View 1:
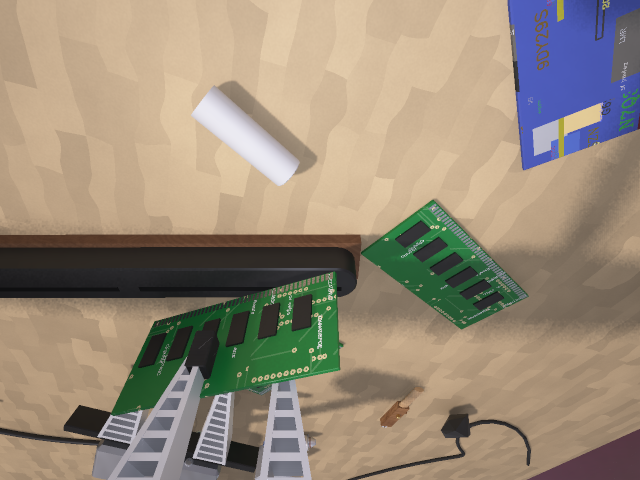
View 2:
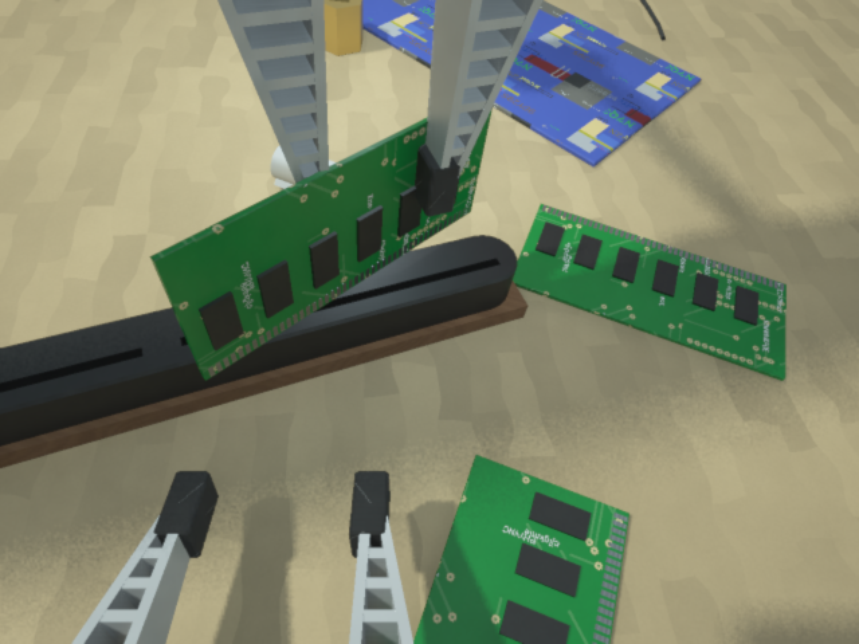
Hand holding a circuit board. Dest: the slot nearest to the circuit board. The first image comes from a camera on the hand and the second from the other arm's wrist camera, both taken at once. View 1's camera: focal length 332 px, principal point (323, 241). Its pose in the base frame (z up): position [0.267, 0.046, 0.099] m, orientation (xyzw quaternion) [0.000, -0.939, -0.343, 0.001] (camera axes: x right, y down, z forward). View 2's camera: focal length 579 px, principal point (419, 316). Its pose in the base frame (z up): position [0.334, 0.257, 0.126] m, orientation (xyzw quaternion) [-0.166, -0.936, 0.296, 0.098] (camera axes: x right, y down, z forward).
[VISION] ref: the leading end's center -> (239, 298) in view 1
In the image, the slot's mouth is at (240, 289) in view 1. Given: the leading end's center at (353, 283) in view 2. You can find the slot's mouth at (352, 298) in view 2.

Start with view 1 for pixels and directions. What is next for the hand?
Twist the circuit board 22° clockwise, as seen from its rear end. Then push it straight in.
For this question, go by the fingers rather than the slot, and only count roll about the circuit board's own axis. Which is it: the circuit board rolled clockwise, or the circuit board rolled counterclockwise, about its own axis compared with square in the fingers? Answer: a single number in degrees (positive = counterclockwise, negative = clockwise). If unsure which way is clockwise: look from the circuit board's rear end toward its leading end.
22
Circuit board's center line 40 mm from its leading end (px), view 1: (217, 386)
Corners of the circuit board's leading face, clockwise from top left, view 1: (158, 319), (329, 272), (331, 274), (160, 321)
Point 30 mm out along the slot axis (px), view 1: (226, 346)
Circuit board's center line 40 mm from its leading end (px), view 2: (351, 167)
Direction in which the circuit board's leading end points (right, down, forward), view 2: [-0.08, 0.59, 0.81]
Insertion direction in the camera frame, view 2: [-0.08, 0.59, 0.81]
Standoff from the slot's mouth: 6.0 mm
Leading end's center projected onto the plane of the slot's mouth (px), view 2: (354, 297)
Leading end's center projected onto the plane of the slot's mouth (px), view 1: (241, 288)
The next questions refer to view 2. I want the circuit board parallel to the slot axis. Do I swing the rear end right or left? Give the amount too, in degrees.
0°
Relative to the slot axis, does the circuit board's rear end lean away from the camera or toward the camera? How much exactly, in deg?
0°
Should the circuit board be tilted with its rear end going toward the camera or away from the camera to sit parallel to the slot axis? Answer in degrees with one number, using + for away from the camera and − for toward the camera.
0
